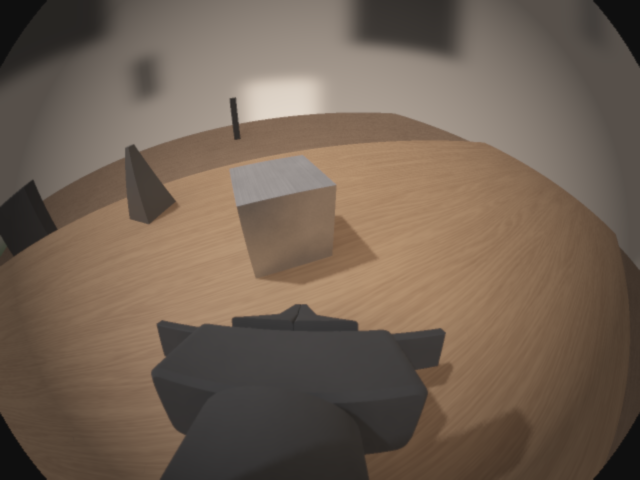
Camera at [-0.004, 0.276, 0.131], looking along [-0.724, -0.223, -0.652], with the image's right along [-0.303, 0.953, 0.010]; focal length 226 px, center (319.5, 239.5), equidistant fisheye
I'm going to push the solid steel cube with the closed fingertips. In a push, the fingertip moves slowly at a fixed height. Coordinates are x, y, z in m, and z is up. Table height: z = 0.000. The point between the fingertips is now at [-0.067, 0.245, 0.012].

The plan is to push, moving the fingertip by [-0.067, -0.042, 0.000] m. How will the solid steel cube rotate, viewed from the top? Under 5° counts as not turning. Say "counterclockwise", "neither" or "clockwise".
neither
